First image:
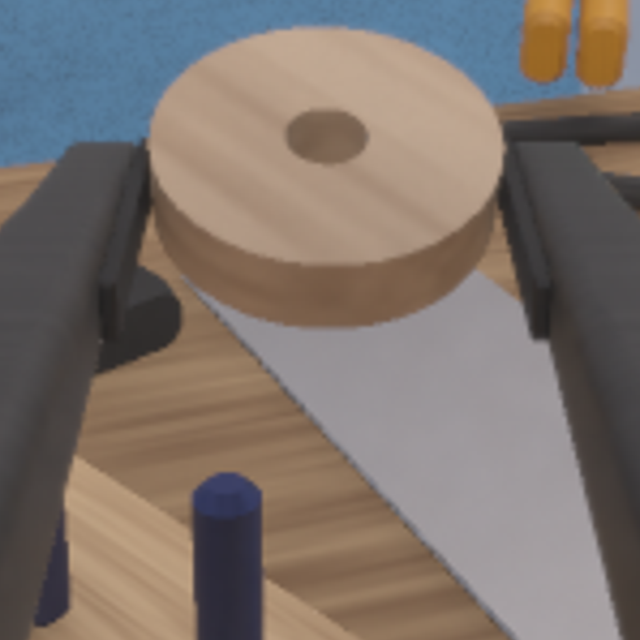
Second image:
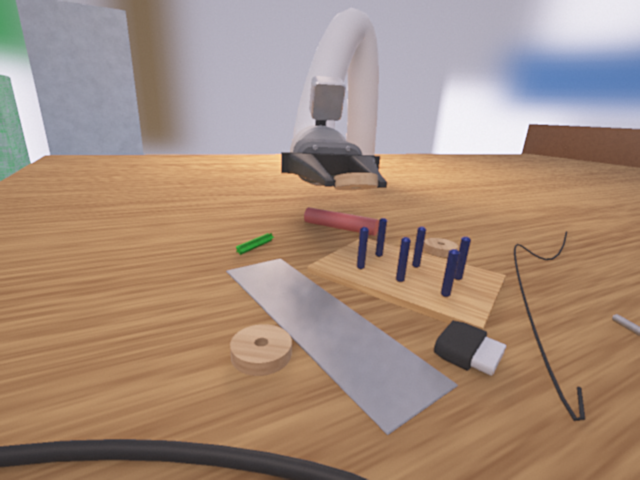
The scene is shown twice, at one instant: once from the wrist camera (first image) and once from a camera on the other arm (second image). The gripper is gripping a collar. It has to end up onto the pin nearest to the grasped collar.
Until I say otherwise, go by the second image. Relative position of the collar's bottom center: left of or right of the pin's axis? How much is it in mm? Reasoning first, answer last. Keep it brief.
Bottom at (355, 187), pin at (364, 227)
Gap along the axis ≈ 31.4 mm
Pushed straight on, it lands at (352, 227)
Its miss has a component of 12.3 px left
Scale that way ≈ 1.28 px/mm
Offset = 12.3 / 1.28 = 9.6 mm
Answer: Left, 9.6 mm

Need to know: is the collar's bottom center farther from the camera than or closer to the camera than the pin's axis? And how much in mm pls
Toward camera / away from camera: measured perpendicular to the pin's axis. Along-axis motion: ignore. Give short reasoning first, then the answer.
The second image: bottom at (355, 187), pin at (364, 227)
The first image: bottom at (323, 201), pin at (226, 482)
Let g be the gap along the axis, d the offset away from the second image's camera, and s the offset to the right in the second image
s ≈ -9.6 mm
In the second image it looks 29.1 mm out along the axis: 0.95 g + 0.3 d + 0.01 s = 29.1
In the first image it looks 25.3 mm out along the axis: 0.82 g - 0.53 d + 0.2 s = 25.3
Solving: g = 31.5 mm, d = -2.6 mm
Answer: Closer, 2.6 mm

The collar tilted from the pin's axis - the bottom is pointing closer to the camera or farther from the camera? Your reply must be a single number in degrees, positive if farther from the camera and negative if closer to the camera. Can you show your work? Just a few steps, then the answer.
If it were straight, the collar would be seen about 79° from end-on
It's seen about 97° from end-on
Its tail end leans 97 - 79 = 18° farther from the camera, so its bottom points closer to the camera
Answer: -18

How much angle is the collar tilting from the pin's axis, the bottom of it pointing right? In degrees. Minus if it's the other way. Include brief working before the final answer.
Bottom at (355, 187)
10 mm back along its center line: (355, 174)
If it were straight, that would be at (357, 174)
The difference has a component of 1.7 px left
At about 1.34 px/mm, that's 1.7 / 1.34 = 1.3 mm
Its tail end leans asin(1.3 / 10) = 7° that way, so its bottom points right
Answer: +7
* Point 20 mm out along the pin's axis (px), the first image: (221, 307)
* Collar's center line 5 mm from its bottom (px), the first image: (325, 162)
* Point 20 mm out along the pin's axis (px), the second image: (367, 202)
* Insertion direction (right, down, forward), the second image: [-0.05, 0.94, 0.35]
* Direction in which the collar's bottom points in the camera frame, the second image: [0.03, 1.00, 0.02]
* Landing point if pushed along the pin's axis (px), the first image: (324, 484)
